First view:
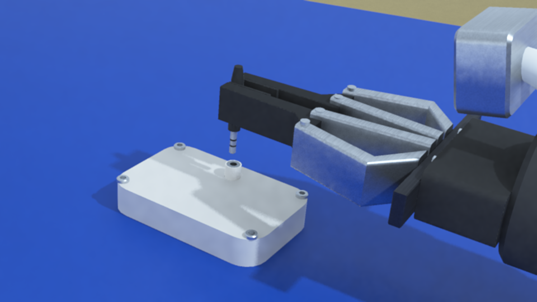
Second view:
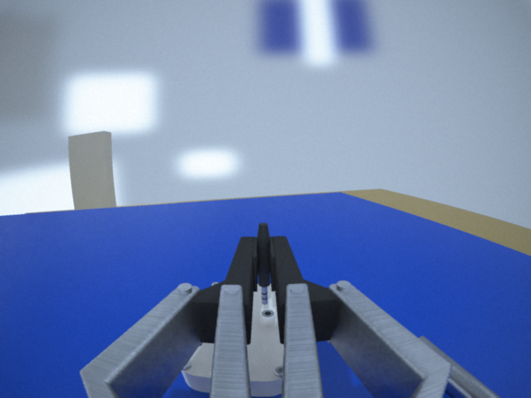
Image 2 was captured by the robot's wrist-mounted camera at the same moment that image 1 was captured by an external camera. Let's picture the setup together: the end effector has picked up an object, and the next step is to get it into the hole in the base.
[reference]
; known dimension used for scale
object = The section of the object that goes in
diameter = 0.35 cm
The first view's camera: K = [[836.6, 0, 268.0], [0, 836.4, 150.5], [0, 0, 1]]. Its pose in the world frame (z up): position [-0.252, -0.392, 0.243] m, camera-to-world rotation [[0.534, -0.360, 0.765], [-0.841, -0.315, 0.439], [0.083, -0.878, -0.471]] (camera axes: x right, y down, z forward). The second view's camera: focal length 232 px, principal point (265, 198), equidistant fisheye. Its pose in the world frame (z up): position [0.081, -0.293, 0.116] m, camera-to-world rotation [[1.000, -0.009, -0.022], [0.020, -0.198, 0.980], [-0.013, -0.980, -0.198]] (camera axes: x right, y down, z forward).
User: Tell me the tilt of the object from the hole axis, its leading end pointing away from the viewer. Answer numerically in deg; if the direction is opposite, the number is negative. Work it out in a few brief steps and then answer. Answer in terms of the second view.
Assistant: If it were straight, the object would be seen about 53° from end-on
It's seen about 53° from end-on
Its top leans 53 - 53 = 0°
Answer: 0
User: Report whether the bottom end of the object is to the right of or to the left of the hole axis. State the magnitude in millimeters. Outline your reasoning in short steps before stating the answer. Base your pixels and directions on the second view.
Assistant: Leading end at (264, 303), hole at (267, 313)
Gap along the axis ≈ 7.7 mm
Pushed straight in, it lands at (264, 313)
Its miss has a component of 3.1 px to the left
Scale that way ≈ 1.67 px/mm
Offset = 3.1 / 1.67 = 1.9 mm
Answer: 1.9 mm left
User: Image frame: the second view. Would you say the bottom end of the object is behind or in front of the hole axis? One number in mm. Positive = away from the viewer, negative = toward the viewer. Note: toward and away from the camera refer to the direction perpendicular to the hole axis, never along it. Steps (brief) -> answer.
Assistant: The second view: leading end at (264, 303), hole at (267, 313)
The first view: leading end at (232, 152), hole at (233, 164)
Let g be the gap along the axis, d the offset away from the second view's camera, and s the offset to the right in the second view
s ≈ -1.8 mm
In the second view it looks 6.0 mm out along the axis: 0.77 g + 0.64 d + 0.01 s = 6.0
In the first view it looks -1.0 mm across the axis (right is positive): -0.86 d + 0.52 s = -1.0
Solving: g = 7.8 mm, d = 0.1 mm
Answer: +0.1
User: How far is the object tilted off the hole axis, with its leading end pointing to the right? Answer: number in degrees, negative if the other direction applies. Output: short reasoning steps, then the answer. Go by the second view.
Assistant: Leading end at (264, 303)
30 mm back along its center line: (263, 258)
If it were straight, that would be at (263, 258)
The difference has a component of 0.0 px to the right
At about 1.89 px/mm, that's 0.0 / 1.89 = 0.0 mm
Its top leans asin(0.0 / 30) = 0° that way
Answer: 0
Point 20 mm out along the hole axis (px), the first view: (235, 130)
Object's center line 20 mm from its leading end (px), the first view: (234, 118)
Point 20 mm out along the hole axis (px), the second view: (267, 286)
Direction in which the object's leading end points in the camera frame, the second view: [0.01, 0.98, 0.20]
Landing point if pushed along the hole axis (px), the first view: (231, 165)
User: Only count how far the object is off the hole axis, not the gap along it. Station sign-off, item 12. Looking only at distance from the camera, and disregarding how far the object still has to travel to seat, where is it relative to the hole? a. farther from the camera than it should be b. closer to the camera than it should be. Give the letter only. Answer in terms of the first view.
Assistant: b
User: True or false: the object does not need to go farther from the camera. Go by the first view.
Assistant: False
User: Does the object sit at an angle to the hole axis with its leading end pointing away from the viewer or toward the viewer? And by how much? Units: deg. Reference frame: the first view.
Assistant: 0°
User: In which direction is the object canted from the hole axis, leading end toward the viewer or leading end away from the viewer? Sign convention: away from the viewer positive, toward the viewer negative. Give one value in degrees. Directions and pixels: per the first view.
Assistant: 0
